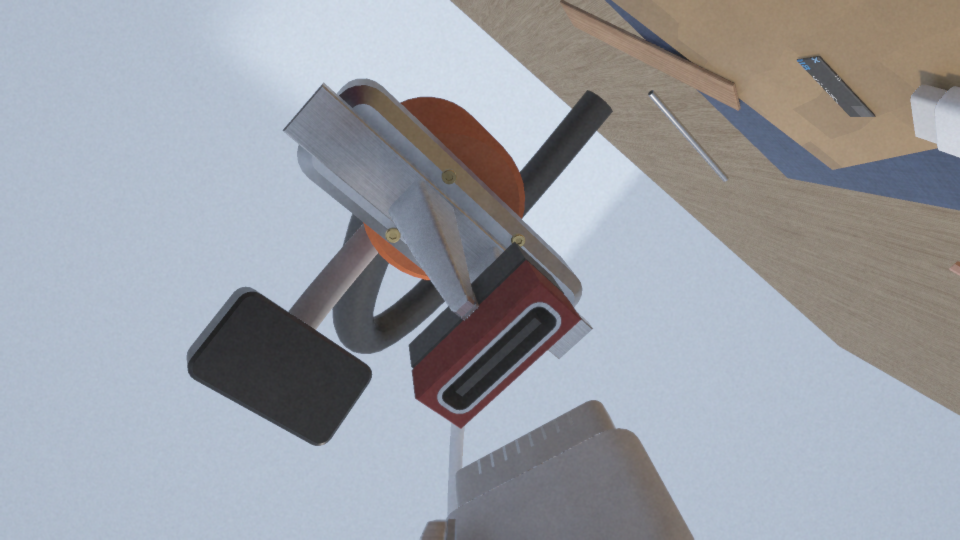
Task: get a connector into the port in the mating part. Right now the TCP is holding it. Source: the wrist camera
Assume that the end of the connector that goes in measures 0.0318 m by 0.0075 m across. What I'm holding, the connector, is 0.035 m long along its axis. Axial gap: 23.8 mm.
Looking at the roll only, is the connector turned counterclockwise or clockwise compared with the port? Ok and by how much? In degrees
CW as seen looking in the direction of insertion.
clockwise, 14°
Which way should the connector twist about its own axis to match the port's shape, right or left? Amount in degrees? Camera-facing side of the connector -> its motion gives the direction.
left, 14°
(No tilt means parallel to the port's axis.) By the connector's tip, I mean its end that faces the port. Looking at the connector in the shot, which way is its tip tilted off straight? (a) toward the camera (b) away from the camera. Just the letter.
b
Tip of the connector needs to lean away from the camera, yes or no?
No
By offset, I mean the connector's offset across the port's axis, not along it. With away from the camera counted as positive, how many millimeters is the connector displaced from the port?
4.0 mm
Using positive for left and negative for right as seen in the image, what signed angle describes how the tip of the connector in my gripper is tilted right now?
-4°
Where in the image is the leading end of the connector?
[531, 448]
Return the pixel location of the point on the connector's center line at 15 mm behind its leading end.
[548, 511]
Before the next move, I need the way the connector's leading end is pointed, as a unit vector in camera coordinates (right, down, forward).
[-0.09, -0.38, 0.92]
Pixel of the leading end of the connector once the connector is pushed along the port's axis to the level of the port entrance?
[503, 373]
